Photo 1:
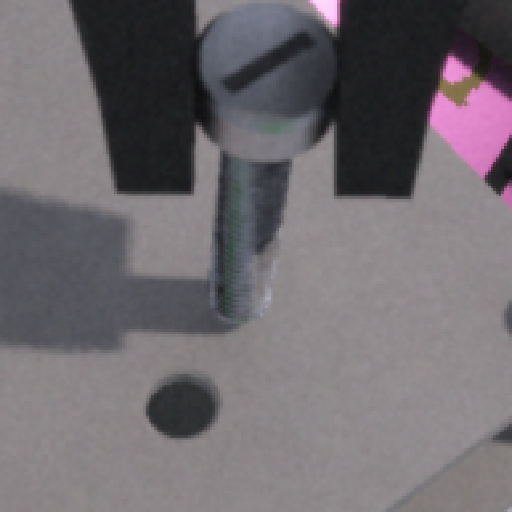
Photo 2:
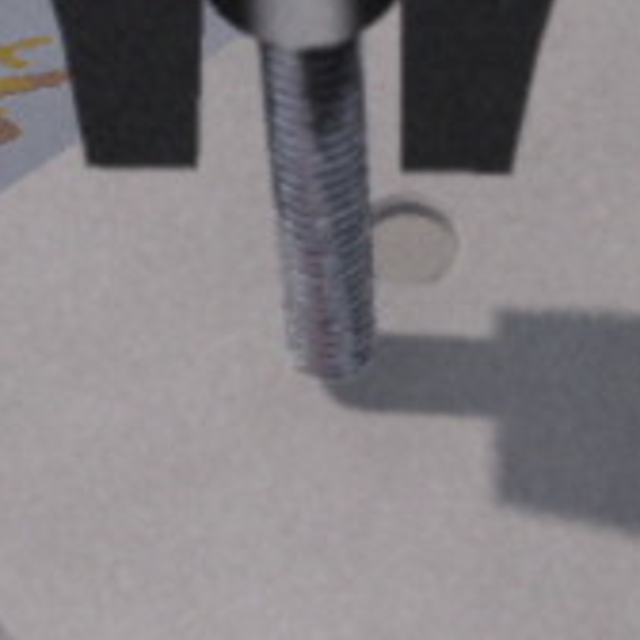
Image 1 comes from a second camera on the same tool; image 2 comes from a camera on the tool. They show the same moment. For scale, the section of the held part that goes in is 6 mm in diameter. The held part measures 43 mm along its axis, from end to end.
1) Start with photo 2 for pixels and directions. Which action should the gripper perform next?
Tilt the held part's tail end 3° right and 4° to the near side, pivoting on its tip. Move the held part 4.7 mm right and 9.9 mm to the far side. Then guide it straight in.
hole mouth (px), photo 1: [180, 403]
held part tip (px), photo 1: [238, 296]
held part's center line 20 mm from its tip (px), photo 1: [250, 201]
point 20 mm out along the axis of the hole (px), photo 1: [173, 303]
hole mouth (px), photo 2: [410, 239]
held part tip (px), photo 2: [332, 346]
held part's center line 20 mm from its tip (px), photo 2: [318, 163]
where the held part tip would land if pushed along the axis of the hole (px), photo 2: [331, 367]
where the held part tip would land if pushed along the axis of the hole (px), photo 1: [238, 310]
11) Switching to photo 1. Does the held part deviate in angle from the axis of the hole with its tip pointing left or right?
left
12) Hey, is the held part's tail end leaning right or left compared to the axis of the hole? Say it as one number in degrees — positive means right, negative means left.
+3
